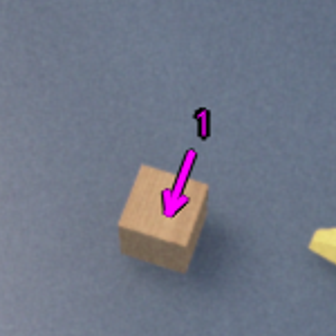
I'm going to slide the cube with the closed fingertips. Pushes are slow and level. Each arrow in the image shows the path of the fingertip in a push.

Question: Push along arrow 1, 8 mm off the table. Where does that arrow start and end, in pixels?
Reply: From (191, 153) to (169, 212)

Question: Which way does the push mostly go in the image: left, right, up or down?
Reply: down

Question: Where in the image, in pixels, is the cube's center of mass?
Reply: (163, 219)

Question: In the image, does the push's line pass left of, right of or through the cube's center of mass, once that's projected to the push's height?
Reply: Through it

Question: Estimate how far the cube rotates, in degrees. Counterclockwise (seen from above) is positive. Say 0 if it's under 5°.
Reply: 0
